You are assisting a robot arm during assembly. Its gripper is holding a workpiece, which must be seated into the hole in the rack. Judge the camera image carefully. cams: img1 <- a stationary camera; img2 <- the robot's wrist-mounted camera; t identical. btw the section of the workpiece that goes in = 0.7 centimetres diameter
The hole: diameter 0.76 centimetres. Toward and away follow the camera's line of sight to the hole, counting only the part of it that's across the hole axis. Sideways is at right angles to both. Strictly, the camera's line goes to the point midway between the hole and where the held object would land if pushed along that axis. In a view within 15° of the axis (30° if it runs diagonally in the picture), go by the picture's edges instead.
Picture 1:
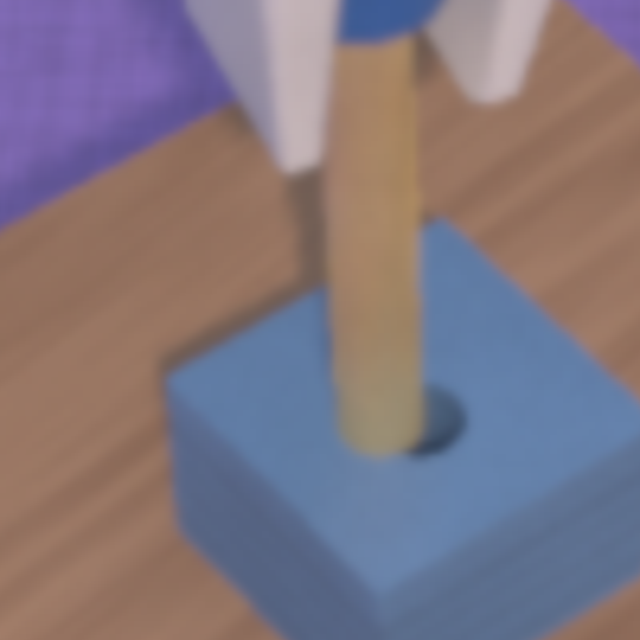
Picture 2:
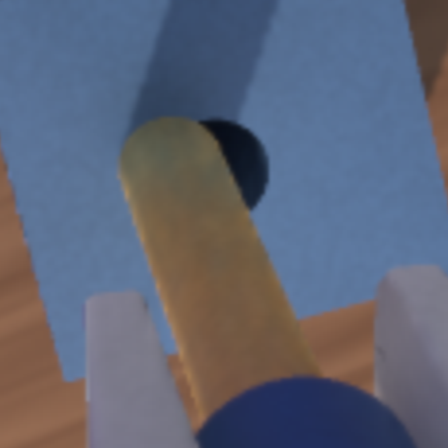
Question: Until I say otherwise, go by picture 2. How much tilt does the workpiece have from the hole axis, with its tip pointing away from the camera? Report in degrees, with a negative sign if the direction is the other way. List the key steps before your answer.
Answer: If it were straight, the workpiece would be seen about 22° from end-on
It's seen about 21° from end-on
Its back end leans 22 - 21 = 1° toward the camera, so its tip points away from the camera
=> 1
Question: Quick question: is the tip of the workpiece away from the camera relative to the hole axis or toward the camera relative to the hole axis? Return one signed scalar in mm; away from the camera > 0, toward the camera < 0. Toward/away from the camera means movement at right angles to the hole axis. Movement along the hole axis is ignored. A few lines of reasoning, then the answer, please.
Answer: Picture 2: tip at [170, 165], hole at [213, 173]
Picture 1: tip at [380, 422], hole at [418, 419]
Let g be the gap along the axis, d the offset away from picture 2's camera, and s the offset to the right in picture 2
s ≈ -2.4 mm
In picture 2 it looks -1.7 mm out along the axis: 0.39 g + 0.92 d + 0.01 s = -1.7
In picture 1 it looks -0.3 mm out along the axis: 0.64 g - 0.51 d + 0.57 s = -0.3
Solving: g = 0.2 mm, d = -1.9 mm
=> -1.9
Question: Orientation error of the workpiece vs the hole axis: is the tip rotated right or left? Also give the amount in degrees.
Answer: Right, 1 deg
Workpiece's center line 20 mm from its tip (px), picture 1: [373, 251]
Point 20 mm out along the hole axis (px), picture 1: [419, 247]
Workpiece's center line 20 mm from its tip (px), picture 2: [215, 279]
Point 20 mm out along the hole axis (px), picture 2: [270, 289]
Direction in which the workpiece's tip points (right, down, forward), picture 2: [-0.05, -0.25, 0.97]
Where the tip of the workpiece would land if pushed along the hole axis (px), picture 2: [169, 164]
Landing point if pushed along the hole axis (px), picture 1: [380, 424]
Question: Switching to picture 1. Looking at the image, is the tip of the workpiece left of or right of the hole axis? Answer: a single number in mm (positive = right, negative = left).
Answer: -3.0
